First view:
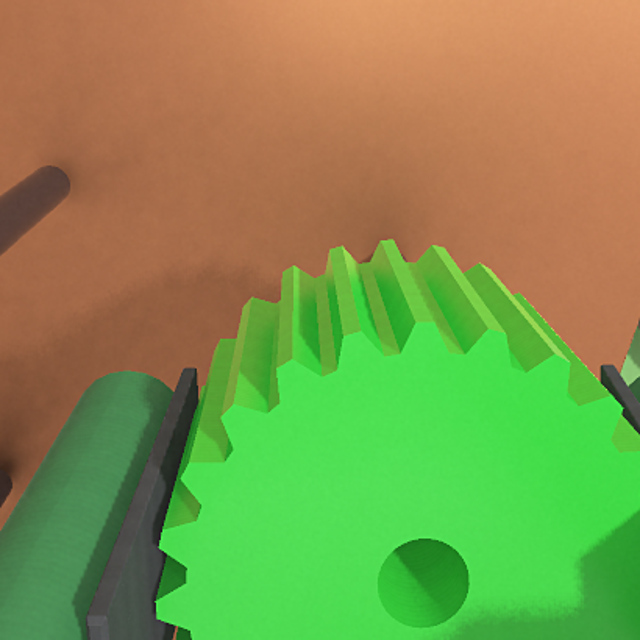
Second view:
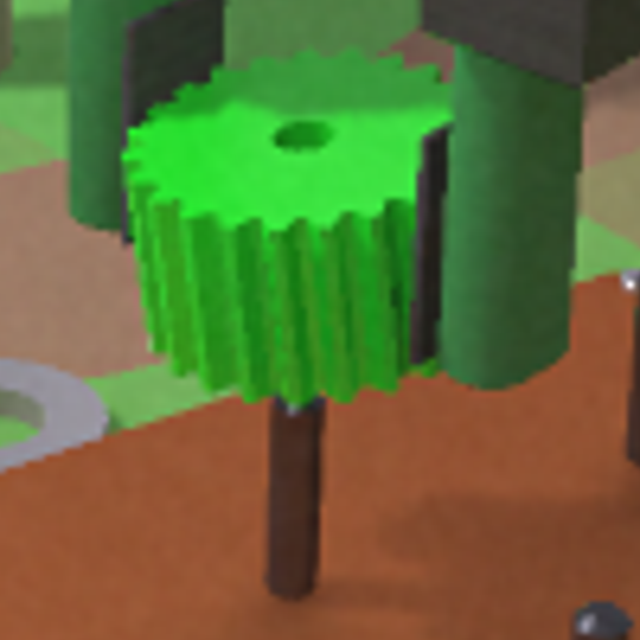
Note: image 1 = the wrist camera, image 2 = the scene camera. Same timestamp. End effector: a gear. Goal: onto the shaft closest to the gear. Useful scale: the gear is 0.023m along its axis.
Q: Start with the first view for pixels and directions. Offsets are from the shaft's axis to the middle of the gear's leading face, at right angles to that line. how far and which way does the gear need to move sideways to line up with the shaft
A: 2.6 mm right
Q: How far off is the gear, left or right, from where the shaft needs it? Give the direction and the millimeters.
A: 2.6 mm left
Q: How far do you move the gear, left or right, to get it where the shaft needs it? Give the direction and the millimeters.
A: 2.6 mm right
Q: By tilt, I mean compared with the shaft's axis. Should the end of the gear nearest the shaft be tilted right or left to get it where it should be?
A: right
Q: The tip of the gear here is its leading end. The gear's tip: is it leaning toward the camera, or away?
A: away
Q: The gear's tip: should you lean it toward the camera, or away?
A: toward
